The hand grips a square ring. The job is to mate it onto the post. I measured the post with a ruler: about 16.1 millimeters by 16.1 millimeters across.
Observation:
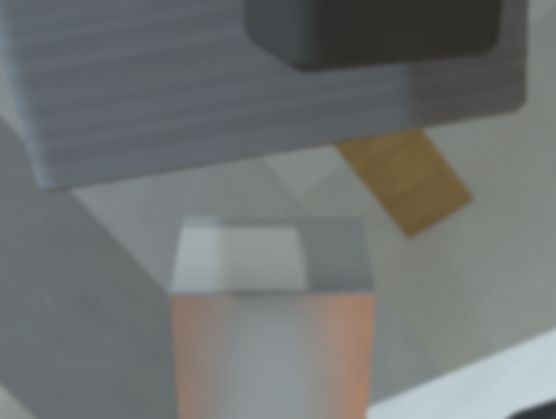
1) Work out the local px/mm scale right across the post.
11.8

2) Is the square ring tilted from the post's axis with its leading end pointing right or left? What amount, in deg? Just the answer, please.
8.2 degrees right

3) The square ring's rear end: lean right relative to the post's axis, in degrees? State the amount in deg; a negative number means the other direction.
-8.2

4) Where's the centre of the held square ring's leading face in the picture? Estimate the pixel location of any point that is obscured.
(267, 83)

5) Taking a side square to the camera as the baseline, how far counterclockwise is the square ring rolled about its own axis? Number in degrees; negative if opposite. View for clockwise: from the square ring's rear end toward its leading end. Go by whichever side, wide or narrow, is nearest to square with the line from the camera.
1.0

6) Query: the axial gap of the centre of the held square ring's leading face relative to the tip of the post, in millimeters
12

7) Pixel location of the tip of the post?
(272, 253)

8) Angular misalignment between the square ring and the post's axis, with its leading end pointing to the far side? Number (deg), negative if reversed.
1.0

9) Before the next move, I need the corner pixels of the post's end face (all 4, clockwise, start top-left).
(183, 217), (362, 217), (375, 294), (170, 294)

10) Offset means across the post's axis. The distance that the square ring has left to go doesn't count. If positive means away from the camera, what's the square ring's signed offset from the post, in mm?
+5 mm

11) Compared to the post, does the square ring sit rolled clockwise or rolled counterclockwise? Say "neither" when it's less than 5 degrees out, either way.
neither
